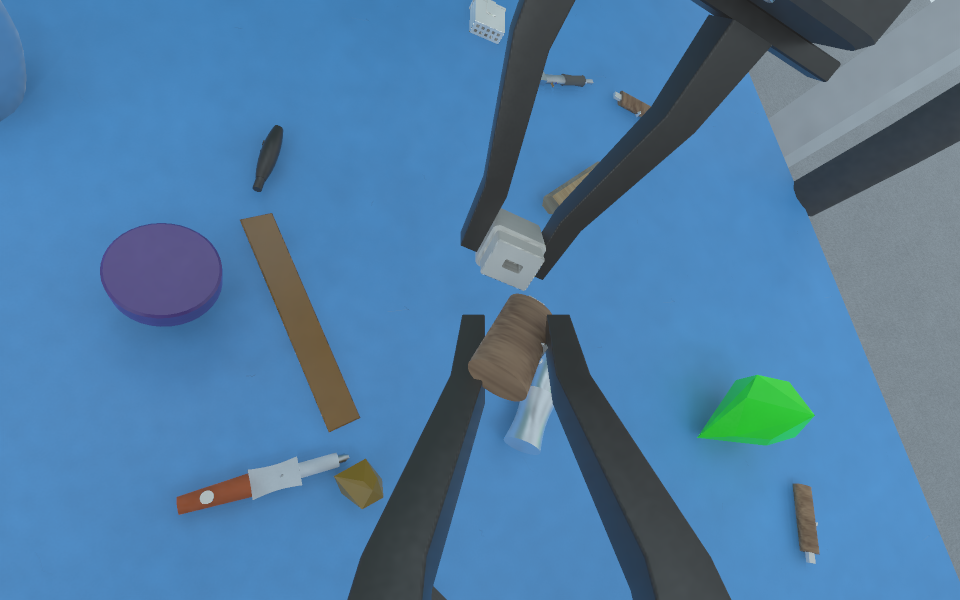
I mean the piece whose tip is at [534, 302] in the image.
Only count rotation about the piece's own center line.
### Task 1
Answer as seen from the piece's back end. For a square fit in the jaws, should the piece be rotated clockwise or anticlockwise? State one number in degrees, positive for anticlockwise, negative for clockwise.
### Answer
27.8
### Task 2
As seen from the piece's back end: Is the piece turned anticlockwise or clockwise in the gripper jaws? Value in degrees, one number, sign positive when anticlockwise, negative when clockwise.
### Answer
-27.8
